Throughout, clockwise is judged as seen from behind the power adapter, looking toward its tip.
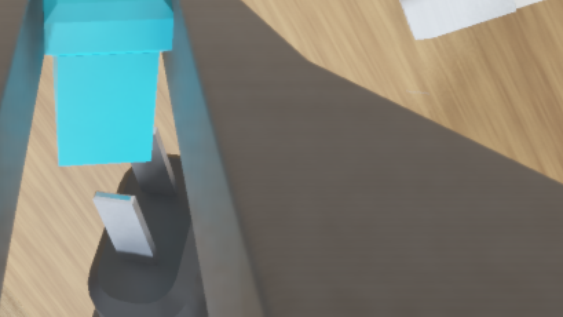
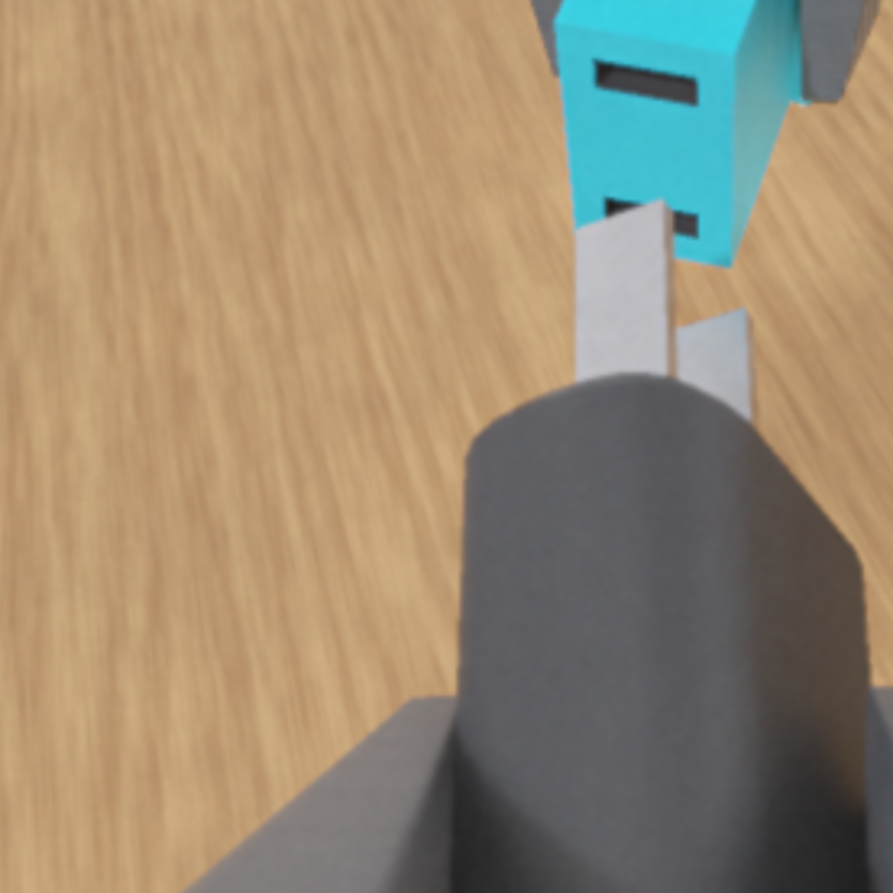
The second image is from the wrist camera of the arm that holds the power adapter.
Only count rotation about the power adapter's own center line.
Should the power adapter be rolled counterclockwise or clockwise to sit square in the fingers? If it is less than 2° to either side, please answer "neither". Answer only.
Clockwise
